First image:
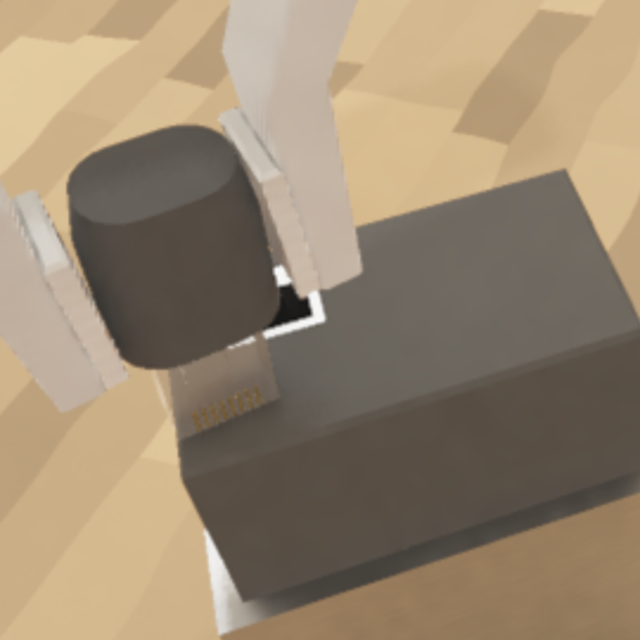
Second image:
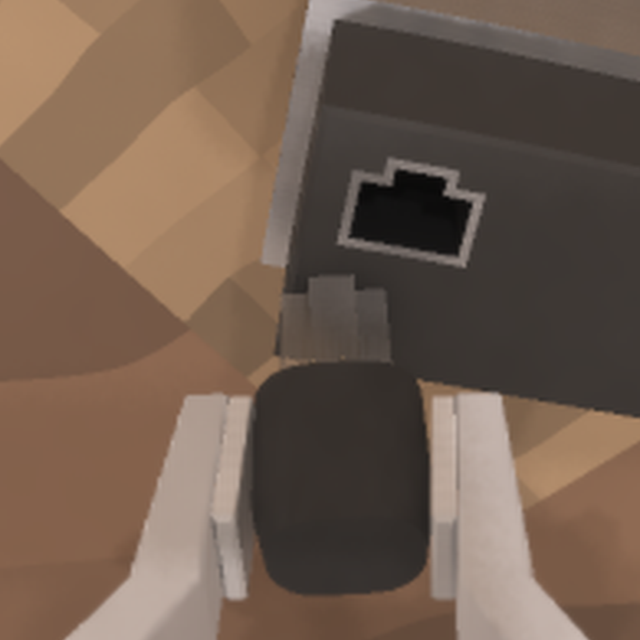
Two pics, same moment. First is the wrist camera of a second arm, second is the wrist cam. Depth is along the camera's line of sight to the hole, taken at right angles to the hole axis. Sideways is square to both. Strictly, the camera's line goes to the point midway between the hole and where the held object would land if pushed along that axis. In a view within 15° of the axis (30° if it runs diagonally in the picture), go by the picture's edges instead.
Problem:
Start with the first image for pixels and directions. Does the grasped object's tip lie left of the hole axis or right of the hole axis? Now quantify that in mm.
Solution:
Left, 7.8 mm
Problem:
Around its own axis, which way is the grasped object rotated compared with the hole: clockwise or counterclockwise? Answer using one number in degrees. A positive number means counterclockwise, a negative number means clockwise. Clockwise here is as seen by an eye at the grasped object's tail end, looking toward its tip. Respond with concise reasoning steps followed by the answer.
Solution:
Across its tip, its midline runs from (170, 420) to (269, 378)
Matched to the hole, that would run from (167, 412) to (272, 387)
So it's rolled about 13° counterclockwise
Final answer: 13
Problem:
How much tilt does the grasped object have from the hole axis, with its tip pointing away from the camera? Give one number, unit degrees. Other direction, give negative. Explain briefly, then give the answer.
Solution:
If it were straight, the grasped object would be seen about 44° from end-on
It's seen about 39° from end-on
Its tail end leans 44 - 39 = 5° towards the camera, so its tip points away from the camera
Final answer: 5
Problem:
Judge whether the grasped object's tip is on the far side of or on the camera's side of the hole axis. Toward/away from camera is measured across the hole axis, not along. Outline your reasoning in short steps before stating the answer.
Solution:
The first image: tip at (220, 399), hole at (260, 311)
The second image: tip at (333, 313), hole at (410, 219)
Let g be the gap along the axis, d the offset away from the first image's camera, and s the offset to the right in the first image
s ≈ -7.8 mm
In the first image it looks -7.8 mm out along the axis: 0.73 g + 0.68 d + 0.02 s = -7.8
In the second image it looks 10.5 mm out along the axis: 0.49 g - 0.87 d + 0.06 s = 10.5
Solving: g = 0.8 mm, d = -12.1 mm
Final answer: Camera's side
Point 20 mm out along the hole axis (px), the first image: (213, 189)
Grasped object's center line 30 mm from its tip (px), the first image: (165, 215)
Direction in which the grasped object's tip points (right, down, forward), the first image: [-0.05, 0.70, 0.71]
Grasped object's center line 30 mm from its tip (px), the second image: (343, 511)
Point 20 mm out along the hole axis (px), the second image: (410, 322)
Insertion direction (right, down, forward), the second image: [-0.01, -0.64, 0.77]
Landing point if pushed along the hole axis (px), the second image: (334, 308)
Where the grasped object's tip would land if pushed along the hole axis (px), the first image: (222, 404)
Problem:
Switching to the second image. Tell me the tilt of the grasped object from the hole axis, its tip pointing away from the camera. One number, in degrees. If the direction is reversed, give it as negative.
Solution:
-6
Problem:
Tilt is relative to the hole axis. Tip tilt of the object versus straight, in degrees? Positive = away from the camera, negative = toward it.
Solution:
-6°
